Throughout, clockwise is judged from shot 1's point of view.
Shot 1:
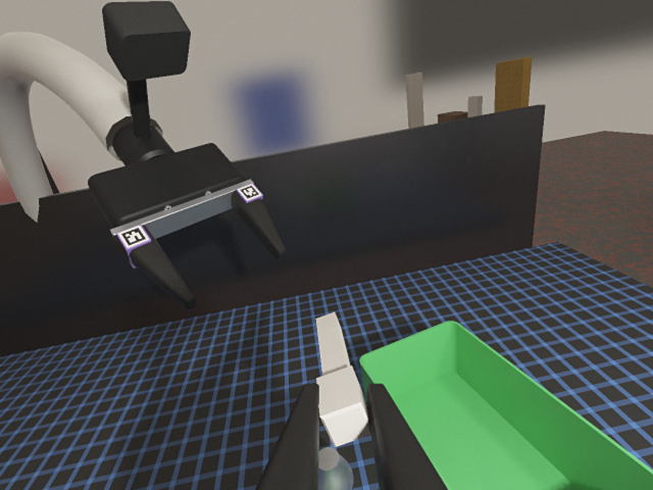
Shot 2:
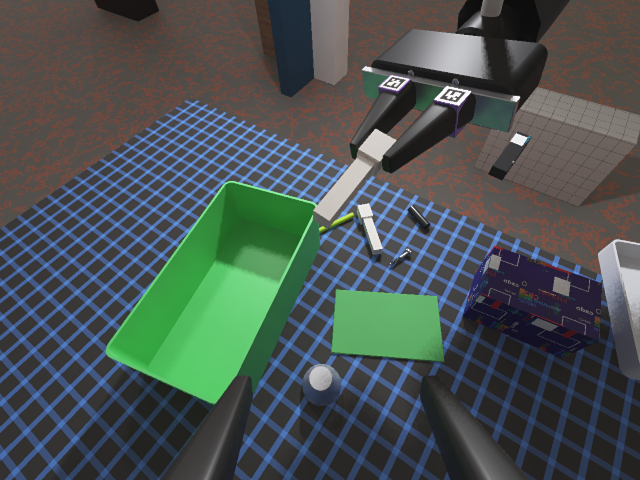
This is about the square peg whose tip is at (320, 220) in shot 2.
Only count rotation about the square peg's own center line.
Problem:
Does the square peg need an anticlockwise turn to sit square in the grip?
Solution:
no
